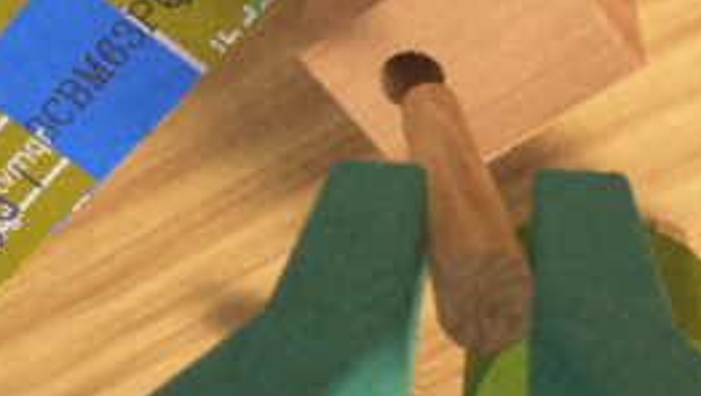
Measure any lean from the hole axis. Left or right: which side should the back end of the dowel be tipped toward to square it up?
Left

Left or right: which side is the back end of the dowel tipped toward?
Right

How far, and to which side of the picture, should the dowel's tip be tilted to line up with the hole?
5° to the right

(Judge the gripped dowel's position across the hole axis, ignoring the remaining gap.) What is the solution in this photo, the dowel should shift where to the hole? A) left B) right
A

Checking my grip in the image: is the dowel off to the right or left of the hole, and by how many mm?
Right, 3 mm

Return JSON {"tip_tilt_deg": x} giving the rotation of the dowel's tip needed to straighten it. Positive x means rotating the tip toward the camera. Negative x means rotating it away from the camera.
{"tip_tilt_deg": 22}

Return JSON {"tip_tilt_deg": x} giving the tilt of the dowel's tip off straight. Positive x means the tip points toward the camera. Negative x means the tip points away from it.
{"tip_tilt_deg": -22}
